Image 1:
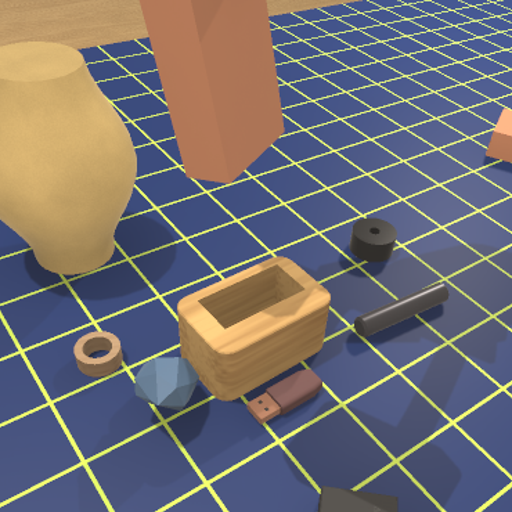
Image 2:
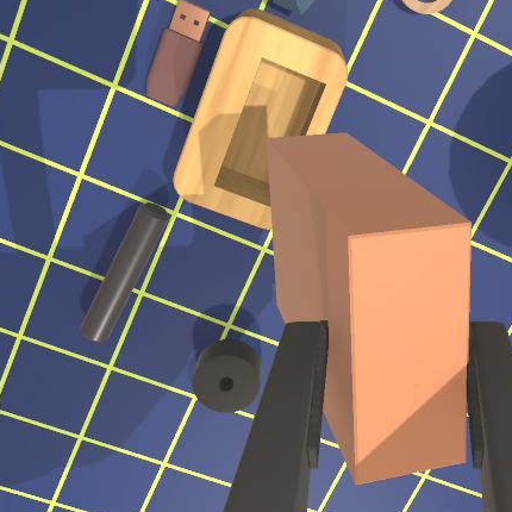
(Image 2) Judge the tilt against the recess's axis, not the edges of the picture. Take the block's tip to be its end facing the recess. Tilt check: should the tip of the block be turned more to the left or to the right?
right

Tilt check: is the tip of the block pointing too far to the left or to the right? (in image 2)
left

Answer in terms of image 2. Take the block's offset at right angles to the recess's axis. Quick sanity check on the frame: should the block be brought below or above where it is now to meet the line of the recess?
Above

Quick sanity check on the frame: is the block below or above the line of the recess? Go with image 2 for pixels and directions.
Below

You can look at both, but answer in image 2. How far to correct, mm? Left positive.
14.5 mm

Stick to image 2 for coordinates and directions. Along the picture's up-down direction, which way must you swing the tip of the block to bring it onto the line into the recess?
Upward

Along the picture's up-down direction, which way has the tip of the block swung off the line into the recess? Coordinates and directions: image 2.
Downward

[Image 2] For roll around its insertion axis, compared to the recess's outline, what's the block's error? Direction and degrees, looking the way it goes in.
Counterclockwise 23.9°
